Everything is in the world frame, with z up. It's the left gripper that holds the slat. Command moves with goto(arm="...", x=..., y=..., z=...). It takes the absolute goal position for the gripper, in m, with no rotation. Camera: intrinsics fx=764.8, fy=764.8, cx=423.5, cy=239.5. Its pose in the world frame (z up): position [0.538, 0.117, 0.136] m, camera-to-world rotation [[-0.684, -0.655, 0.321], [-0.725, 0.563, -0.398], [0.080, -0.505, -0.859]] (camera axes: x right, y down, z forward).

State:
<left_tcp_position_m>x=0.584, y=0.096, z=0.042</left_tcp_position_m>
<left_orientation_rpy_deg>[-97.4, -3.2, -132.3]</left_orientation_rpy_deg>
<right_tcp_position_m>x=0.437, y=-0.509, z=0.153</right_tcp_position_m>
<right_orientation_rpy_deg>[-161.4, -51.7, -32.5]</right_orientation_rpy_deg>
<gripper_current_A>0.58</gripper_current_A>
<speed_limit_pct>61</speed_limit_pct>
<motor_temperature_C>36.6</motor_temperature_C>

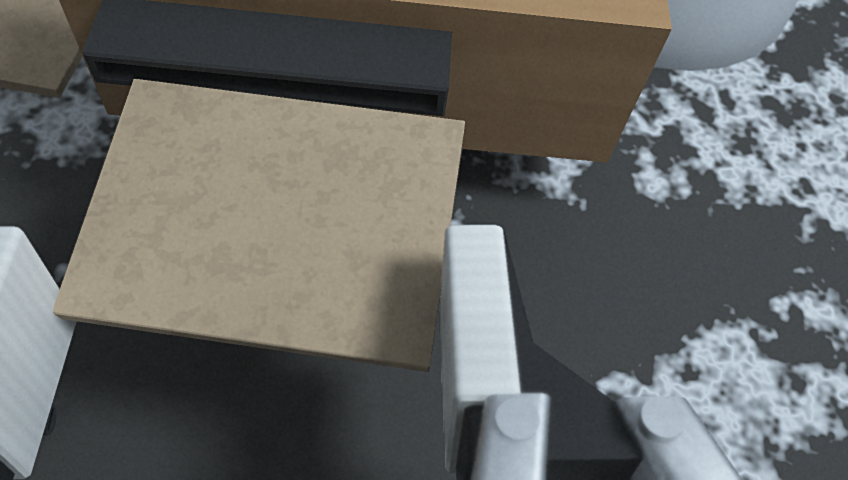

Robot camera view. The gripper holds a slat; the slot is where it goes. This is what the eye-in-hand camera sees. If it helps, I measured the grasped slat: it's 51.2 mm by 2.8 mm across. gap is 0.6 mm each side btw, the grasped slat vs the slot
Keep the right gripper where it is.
goto(arm="right", x=0.437, y=-0.509, z=0.153)
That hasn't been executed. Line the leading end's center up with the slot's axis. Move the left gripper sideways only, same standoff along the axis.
goto(arm="left", x=0.588, y=0.099, z=0.042)
